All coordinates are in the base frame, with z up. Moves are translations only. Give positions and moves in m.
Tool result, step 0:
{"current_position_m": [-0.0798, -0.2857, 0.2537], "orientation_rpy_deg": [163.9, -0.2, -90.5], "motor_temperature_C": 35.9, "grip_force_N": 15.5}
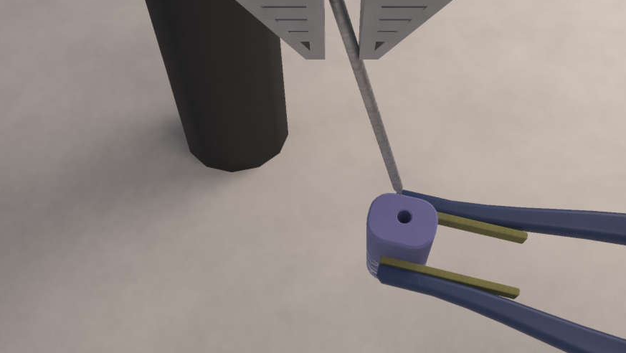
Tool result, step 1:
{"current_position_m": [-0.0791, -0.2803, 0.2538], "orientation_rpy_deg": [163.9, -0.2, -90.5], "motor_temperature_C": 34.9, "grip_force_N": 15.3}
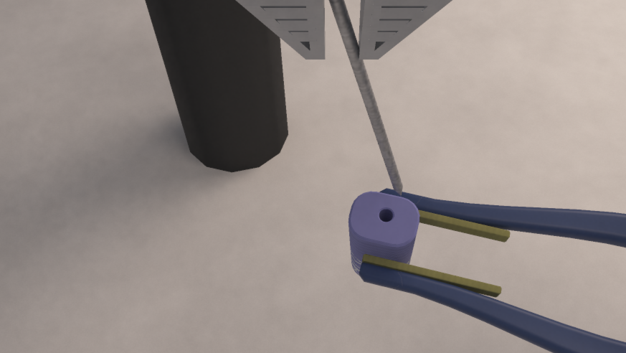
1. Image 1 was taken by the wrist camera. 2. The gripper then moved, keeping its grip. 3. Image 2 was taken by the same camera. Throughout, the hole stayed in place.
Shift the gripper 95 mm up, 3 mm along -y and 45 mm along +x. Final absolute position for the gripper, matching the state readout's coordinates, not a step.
[-0.0341, -0.2833, 0.3488]
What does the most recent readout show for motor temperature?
34.9 C
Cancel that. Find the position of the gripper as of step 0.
[-0.0798, -0.2857, 0.2537]
